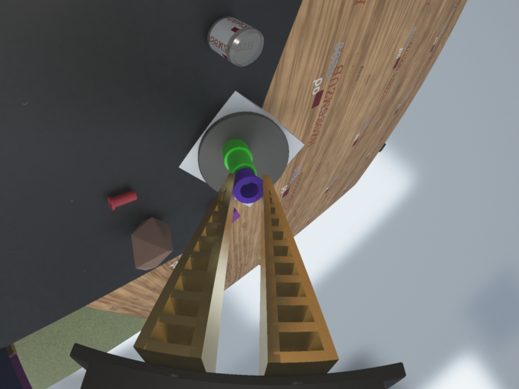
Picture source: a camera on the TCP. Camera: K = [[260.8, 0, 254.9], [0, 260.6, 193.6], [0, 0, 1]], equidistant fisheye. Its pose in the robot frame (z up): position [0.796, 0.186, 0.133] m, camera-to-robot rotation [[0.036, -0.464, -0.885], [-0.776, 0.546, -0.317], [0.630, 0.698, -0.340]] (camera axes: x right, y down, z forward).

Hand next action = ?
It's lined up and straight, so push it straight in.

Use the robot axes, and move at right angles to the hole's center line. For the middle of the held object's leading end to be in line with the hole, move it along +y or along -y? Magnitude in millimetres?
-y, 0.1 mm

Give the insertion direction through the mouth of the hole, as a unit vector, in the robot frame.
[-0.48, -0.39, -0.79]

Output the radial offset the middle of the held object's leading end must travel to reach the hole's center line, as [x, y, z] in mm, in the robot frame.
[0.0, -0.1, 0.0]

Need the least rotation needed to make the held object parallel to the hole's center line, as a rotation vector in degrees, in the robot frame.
[0, 0, 0]

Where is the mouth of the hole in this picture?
(244, 175)

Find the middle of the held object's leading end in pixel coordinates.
(244, 177)

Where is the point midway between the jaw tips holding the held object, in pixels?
(248, 185)

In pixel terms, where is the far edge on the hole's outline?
(247, 184)

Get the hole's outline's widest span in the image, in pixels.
22 px

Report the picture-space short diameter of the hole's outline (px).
19 px

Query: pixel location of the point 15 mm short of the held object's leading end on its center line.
(248, 188)

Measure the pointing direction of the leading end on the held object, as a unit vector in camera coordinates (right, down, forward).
[-0.21, -0.54, 0.82]

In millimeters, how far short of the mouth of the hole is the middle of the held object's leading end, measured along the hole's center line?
2.6 mm

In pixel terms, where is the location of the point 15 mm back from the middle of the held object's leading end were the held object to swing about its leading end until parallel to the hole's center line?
(248, 188)

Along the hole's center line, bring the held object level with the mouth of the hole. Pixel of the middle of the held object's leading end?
(244, 175)

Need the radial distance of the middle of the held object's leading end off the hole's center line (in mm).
0.1 mm
